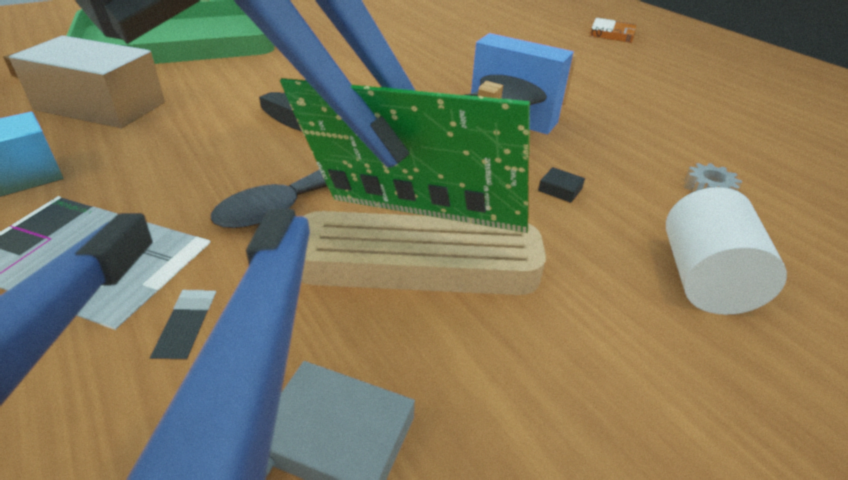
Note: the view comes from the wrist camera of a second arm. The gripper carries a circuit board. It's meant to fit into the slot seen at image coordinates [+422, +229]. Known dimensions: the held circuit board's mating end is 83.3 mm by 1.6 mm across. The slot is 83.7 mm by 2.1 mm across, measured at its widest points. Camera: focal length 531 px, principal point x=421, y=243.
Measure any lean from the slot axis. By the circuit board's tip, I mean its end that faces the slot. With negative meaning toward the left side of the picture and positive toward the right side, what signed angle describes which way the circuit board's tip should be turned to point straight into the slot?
-11°

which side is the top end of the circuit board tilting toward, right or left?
left

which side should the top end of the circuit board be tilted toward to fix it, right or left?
right

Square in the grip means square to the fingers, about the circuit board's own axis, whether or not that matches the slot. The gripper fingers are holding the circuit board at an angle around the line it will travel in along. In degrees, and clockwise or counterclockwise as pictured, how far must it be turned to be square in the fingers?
26 degrees, clockwise

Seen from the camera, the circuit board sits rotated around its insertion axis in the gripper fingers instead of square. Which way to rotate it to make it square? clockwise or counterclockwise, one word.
clockwise

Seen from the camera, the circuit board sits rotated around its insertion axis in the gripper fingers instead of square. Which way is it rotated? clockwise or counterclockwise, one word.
counterclockwise

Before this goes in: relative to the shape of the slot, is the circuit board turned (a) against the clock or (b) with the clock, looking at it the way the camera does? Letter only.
b

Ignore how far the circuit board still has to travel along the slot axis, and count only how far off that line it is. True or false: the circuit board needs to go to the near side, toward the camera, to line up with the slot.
False

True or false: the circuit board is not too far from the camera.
True

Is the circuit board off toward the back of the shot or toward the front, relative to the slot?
Toward the front

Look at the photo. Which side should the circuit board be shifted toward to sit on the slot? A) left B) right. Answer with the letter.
A

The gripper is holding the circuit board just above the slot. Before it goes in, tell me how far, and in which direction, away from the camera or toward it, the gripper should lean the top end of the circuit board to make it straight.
16 degrees, away from the camera

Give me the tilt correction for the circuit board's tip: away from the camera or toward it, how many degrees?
Toward the camera, 16°

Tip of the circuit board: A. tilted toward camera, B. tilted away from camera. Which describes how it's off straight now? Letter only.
B
